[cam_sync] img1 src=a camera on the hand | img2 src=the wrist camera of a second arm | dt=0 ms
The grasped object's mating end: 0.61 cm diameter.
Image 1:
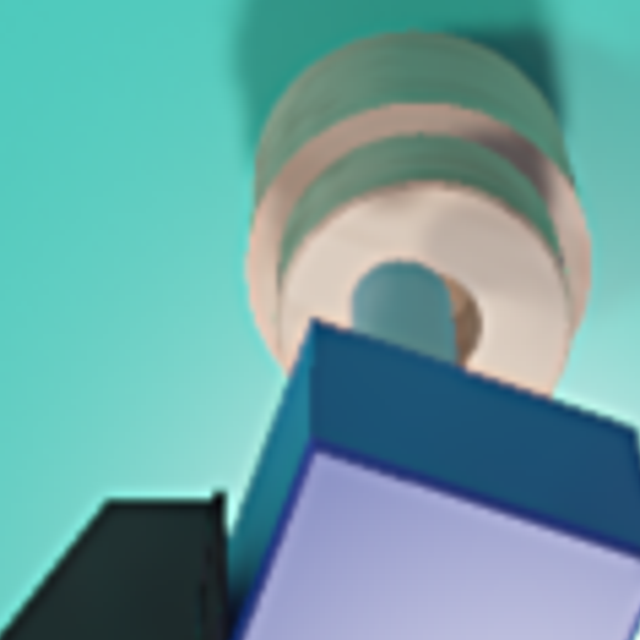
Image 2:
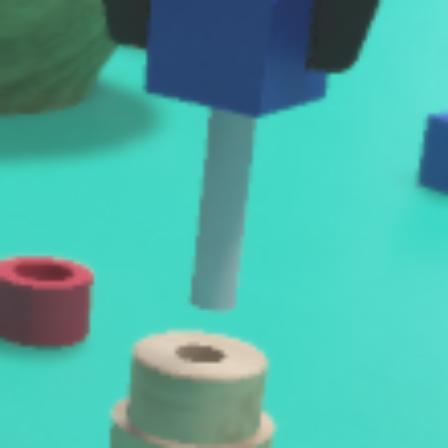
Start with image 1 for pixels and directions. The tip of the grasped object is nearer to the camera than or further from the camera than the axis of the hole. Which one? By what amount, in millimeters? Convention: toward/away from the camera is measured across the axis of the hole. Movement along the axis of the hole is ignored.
Nearer, 5.0 mm

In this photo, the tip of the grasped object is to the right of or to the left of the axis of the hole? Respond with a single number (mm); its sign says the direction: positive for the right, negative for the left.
-1.4

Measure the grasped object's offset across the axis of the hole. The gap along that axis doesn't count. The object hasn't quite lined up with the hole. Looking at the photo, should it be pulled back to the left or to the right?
It should be pulled back to the right.
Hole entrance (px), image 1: (424, 326)
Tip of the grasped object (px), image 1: (400, 307)
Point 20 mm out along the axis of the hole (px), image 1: (437, 465)
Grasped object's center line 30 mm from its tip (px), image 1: (416, 541)
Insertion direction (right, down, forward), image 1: [-0.01, -0.21, 0.98]
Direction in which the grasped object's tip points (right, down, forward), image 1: [-0.01, -0.21, 0.98]
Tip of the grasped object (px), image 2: (212, 303)
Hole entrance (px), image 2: (200, 353)
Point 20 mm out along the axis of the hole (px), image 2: (215, 213)
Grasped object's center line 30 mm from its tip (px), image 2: (237, 78)
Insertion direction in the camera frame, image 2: [-0.08, 0.90, 0.42]
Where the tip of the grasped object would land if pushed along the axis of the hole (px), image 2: (205, 367)
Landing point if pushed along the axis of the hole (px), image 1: (396, 252)

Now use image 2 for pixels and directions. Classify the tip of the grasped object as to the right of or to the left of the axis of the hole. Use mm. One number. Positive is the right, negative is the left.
+0.9

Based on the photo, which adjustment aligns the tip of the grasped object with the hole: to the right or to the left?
Left
